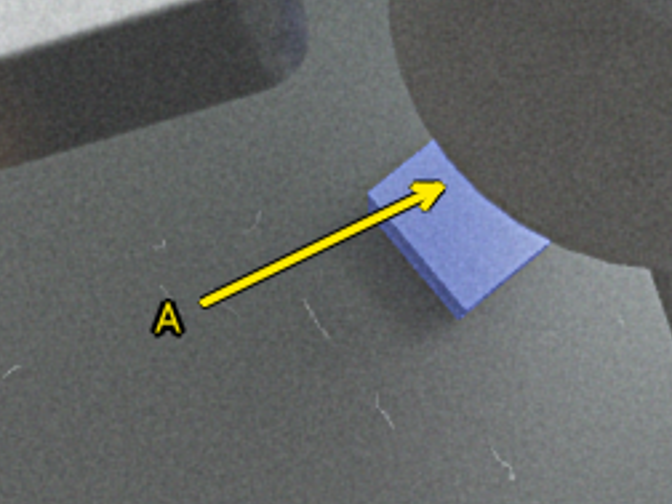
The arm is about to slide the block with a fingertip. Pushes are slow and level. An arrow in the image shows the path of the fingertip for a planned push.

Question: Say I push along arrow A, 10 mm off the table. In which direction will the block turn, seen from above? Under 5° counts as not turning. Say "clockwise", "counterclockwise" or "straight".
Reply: clockwise
